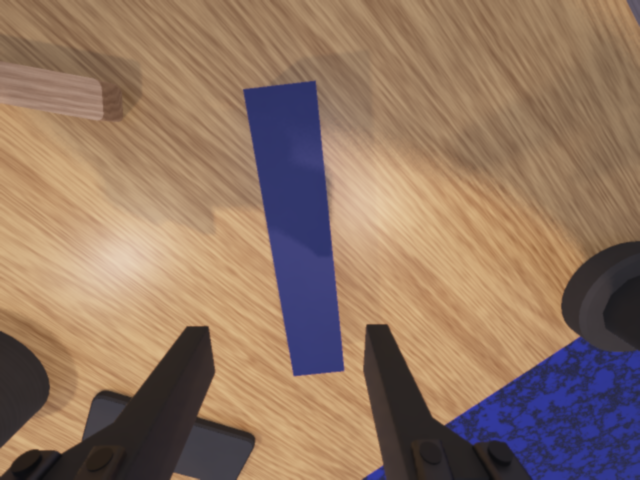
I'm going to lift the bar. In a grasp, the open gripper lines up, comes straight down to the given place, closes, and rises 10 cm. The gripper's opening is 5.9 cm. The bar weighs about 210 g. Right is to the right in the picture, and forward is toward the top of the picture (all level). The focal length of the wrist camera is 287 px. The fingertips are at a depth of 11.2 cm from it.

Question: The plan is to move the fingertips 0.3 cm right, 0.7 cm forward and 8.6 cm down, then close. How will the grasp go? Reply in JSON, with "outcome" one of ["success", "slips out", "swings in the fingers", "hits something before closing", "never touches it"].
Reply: {"outcome": "success"}

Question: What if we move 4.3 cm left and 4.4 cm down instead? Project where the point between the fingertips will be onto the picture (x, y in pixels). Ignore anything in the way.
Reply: (214, 293)

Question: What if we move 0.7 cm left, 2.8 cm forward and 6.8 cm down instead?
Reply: (284, 229)

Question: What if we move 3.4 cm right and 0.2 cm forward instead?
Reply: (377, 343)

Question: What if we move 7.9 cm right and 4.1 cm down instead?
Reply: (443, 293)

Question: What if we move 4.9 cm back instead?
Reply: (292, 439)

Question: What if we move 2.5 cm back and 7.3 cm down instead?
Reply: (299, 303)

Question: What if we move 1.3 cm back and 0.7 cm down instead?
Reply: (291, 362)

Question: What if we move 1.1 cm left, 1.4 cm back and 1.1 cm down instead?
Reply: (266, 358)
